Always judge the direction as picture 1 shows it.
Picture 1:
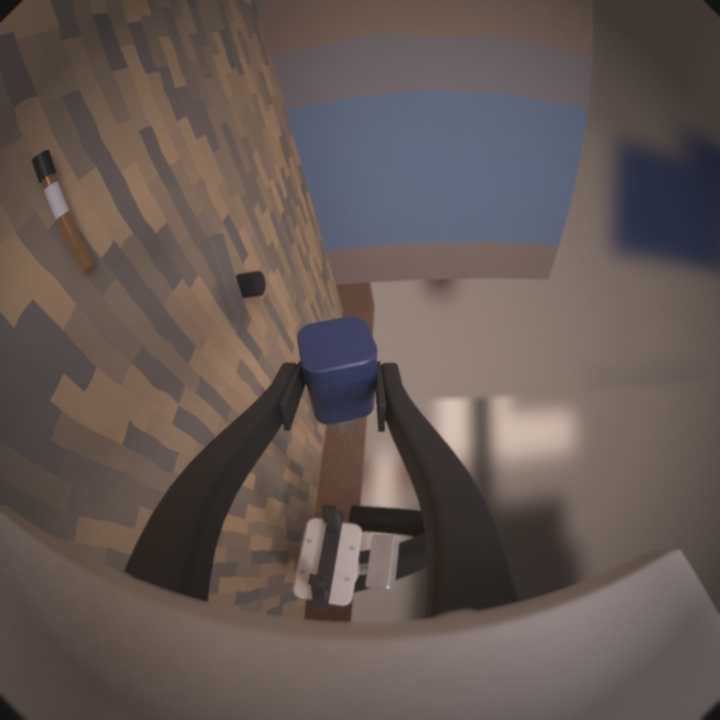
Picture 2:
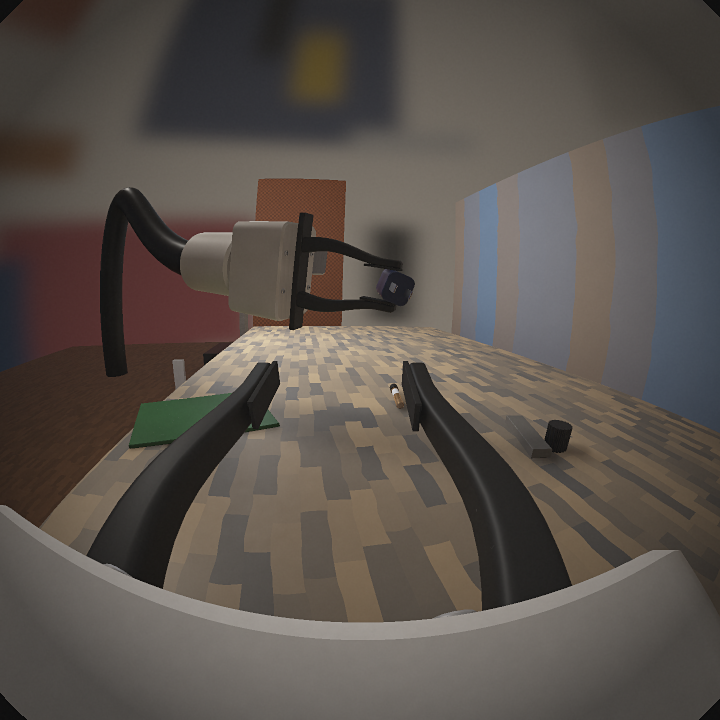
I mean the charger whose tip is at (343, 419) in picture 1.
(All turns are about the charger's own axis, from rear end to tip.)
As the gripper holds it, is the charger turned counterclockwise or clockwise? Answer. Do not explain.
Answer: counterclockwise

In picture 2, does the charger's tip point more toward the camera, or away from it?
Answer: toward

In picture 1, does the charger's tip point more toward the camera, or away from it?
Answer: away
